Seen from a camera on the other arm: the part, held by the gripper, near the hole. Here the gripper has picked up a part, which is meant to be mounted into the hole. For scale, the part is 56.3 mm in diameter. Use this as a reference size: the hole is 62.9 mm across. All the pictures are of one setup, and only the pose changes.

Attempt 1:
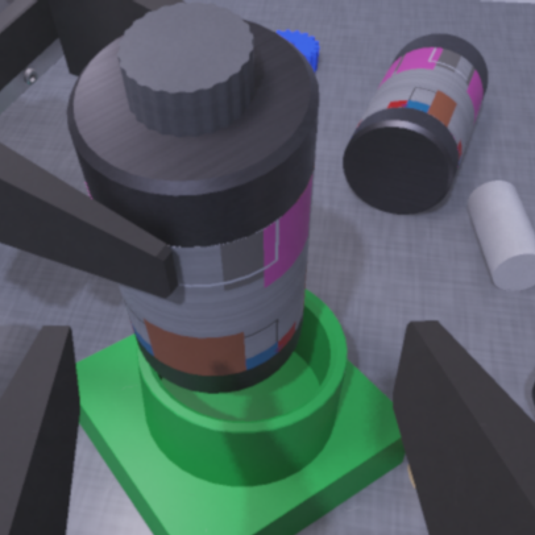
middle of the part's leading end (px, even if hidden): (217, 320)

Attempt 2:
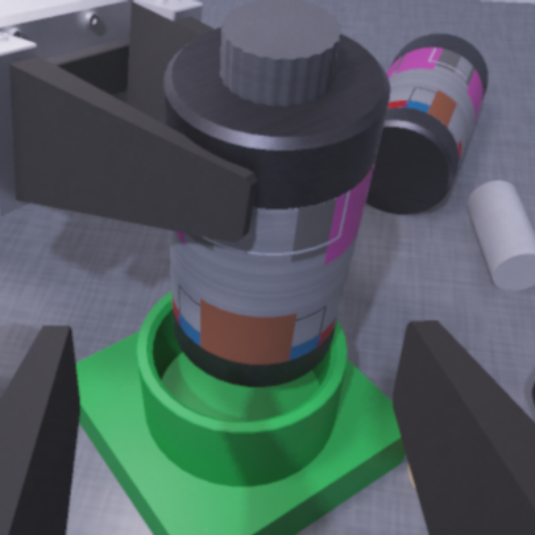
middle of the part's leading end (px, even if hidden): (252, 324)

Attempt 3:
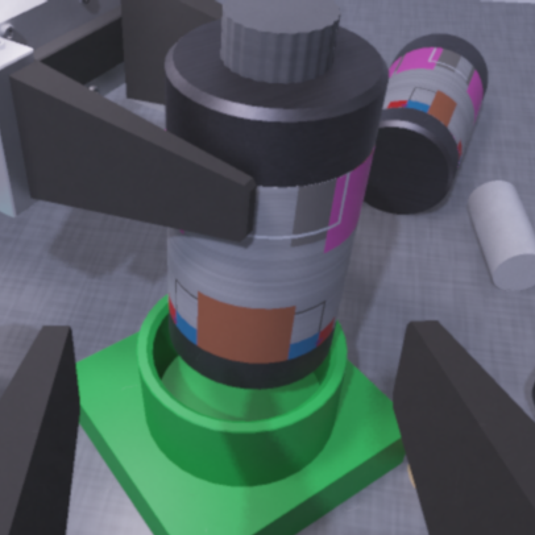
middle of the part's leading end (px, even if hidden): (250, 330)

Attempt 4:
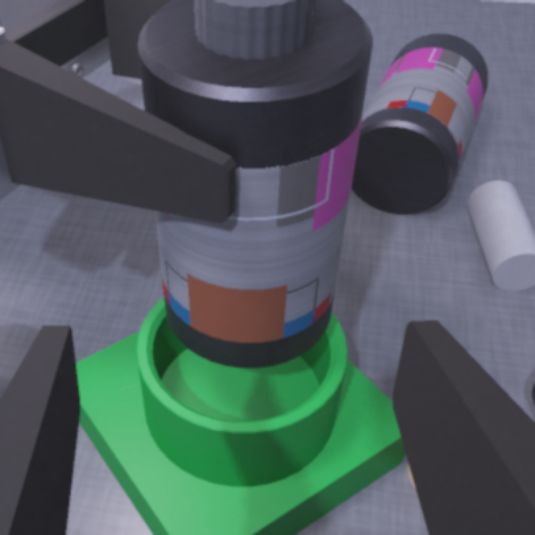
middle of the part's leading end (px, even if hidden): (247, 306)

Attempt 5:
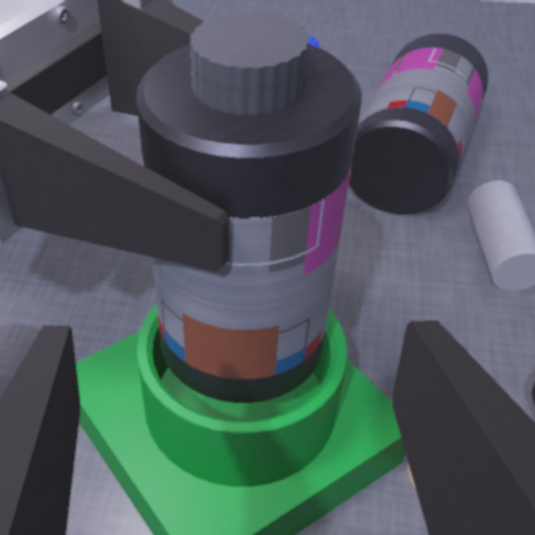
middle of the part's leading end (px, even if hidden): (241, 340)

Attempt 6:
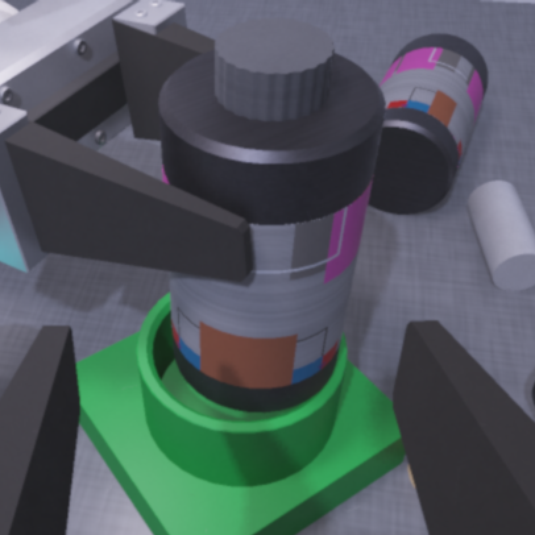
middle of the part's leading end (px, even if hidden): (254, 349)

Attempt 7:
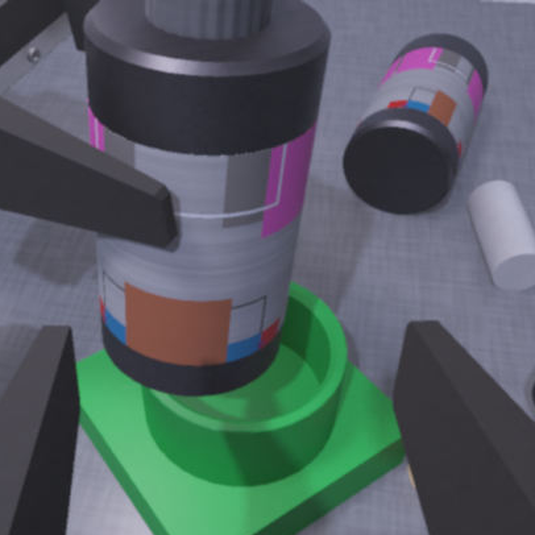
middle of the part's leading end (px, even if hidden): (191, 334)

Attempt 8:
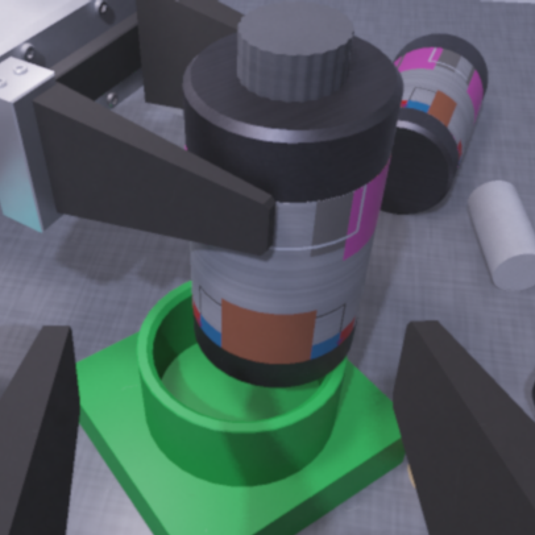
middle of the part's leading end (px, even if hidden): (272, 327)
